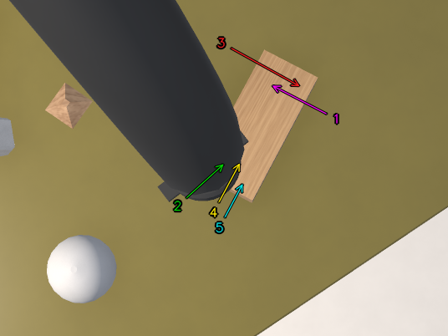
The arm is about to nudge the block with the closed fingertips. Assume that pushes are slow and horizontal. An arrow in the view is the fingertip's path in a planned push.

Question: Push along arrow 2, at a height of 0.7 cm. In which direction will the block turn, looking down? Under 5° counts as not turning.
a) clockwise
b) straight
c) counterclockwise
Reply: b
